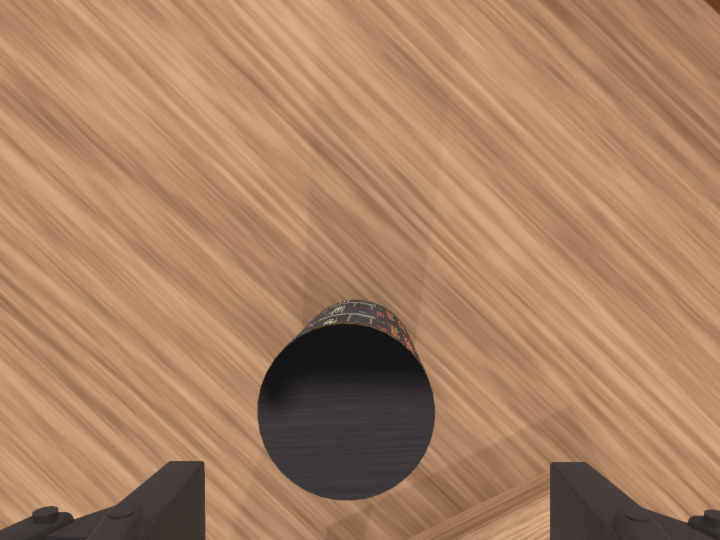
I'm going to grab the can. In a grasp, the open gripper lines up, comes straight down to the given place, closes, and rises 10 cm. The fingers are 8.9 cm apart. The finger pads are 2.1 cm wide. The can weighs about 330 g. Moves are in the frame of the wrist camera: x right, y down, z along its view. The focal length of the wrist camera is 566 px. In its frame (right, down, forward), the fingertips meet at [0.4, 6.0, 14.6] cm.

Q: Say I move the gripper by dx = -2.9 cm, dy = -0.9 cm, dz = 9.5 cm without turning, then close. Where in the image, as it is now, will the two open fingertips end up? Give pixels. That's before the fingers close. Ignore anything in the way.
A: [199, 390] and [406, 390]

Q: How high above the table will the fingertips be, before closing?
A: 9.0 cm

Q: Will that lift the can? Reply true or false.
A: false
